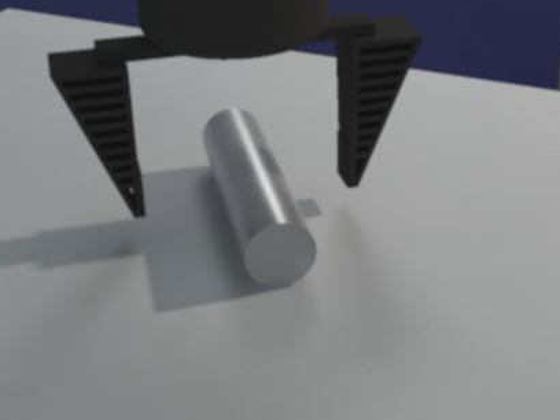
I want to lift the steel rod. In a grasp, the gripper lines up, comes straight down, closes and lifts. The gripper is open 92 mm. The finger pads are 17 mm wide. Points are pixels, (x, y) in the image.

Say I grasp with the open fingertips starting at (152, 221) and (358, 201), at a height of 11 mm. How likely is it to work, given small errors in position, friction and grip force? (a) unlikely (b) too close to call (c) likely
c
